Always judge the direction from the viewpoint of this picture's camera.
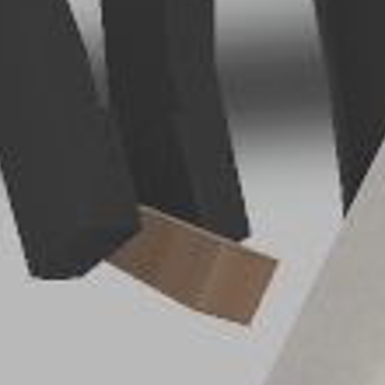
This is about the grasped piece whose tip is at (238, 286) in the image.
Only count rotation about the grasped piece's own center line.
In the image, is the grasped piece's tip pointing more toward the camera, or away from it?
Toward
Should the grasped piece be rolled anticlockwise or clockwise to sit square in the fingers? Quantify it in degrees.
11° anticlockwise
